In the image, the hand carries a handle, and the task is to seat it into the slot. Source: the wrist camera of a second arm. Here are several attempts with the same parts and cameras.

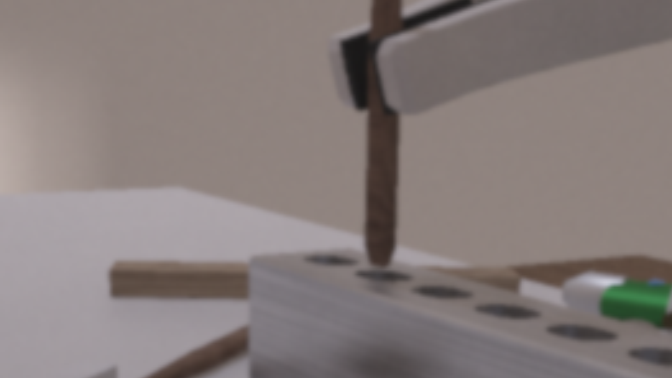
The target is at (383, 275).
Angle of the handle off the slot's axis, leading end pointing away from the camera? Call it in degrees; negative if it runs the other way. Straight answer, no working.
0

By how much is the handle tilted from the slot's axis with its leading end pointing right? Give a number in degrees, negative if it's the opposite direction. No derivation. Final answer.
0
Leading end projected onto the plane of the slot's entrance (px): (379, 274)
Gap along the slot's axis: 1.9 mm

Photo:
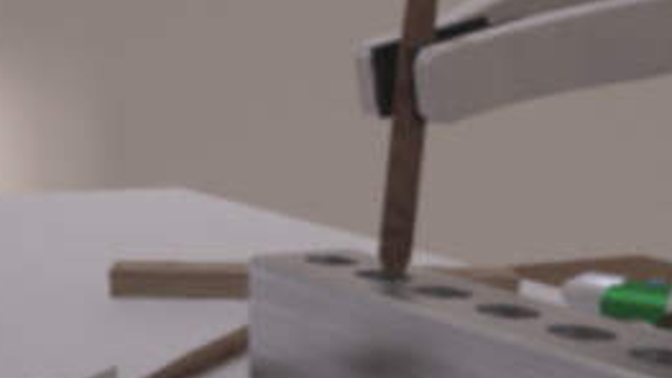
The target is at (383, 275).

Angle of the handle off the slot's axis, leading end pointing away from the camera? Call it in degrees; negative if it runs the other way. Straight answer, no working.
-3

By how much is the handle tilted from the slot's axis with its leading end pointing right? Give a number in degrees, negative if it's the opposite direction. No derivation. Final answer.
-4
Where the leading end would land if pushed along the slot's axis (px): (392, 274)
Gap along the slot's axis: 0.3 mm

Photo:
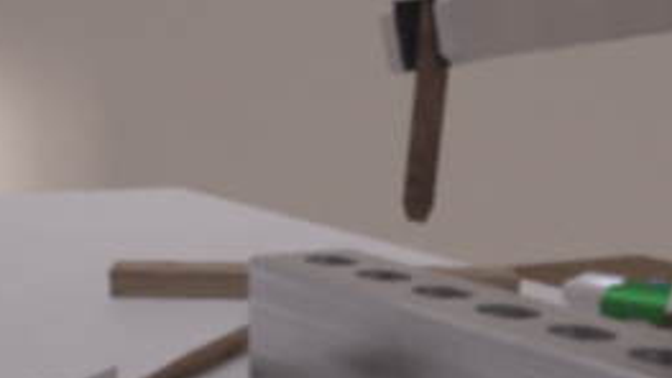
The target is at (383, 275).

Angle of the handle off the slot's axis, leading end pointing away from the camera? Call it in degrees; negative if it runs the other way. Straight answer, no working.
-4

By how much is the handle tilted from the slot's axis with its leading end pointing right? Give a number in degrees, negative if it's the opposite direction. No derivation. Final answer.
-4
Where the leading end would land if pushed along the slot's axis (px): (414, 269)
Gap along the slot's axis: 10.9 mm

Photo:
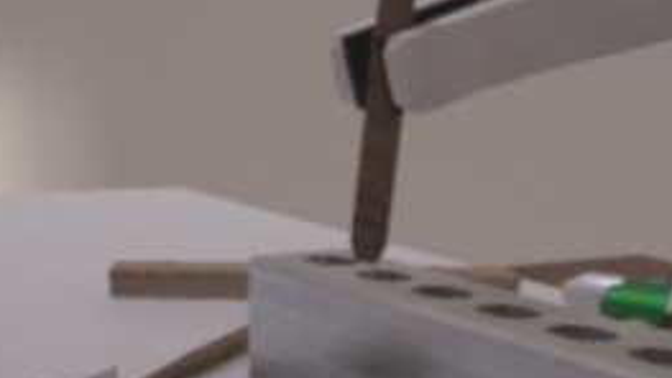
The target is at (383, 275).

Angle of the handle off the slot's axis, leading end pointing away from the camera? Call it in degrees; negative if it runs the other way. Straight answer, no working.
8

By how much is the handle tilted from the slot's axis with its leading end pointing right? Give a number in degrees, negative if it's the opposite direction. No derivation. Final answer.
-5
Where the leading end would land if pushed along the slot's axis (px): (365, 277)
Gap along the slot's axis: 3.5 mm

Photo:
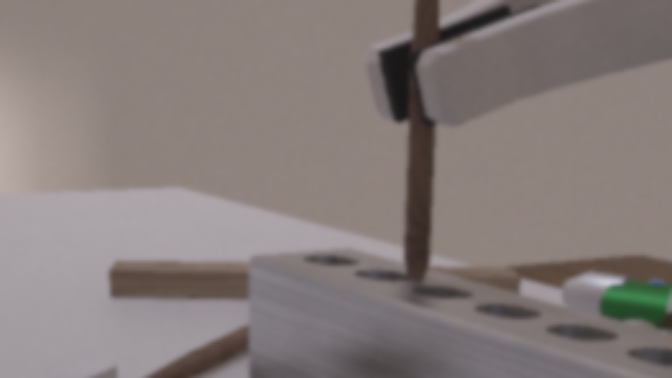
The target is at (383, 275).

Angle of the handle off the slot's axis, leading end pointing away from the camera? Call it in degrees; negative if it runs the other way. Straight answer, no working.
0

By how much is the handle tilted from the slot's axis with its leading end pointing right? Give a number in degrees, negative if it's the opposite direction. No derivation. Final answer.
0
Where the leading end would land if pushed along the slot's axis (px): (415, 279)
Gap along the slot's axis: 0.2 mm

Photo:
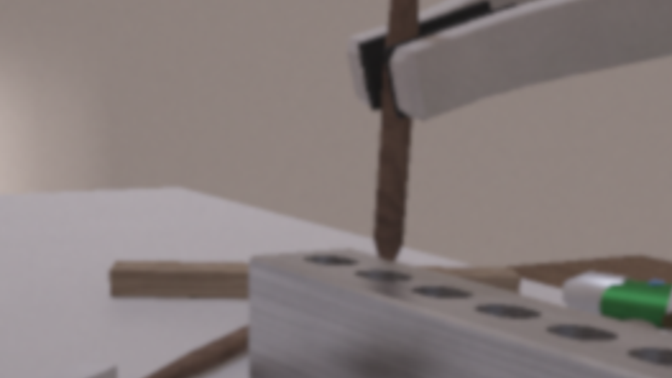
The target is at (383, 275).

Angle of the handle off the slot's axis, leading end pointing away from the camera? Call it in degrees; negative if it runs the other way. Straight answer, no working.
4

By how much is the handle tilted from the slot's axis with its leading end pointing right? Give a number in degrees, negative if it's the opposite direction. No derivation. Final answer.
-2
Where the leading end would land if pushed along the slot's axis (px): (386, 263)
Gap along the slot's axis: 1.1 mm

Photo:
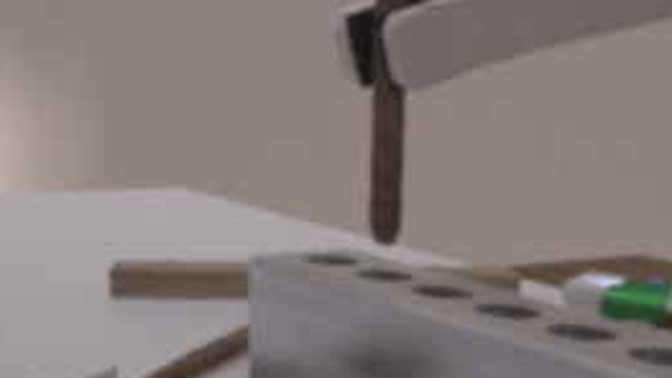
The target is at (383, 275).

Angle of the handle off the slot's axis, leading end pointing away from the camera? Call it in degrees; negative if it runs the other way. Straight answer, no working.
0

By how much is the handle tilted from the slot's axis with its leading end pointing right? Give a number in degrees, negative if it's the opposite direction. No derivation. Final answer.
0
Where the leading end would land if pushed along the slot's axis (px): (383, 275)
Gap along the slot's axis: 7.0 mm

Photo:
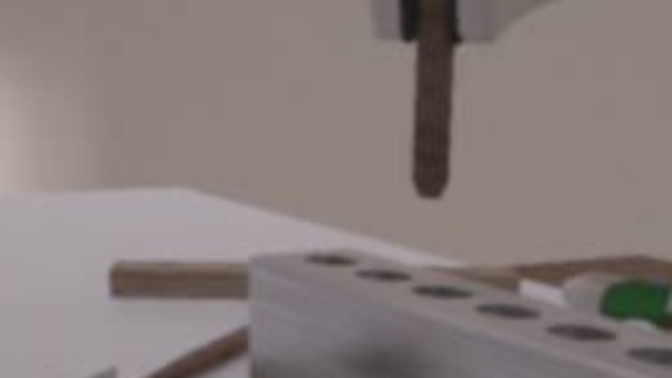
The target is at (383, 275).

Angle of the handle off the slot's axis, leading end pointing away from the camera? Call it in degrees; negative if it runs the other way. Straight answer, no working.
0

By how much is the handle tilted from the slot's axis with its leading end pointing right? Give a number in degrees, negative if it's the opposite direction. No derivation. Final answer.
0
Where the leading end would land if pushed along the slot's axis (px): (426, 271)
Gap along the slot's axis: 16.5 mm
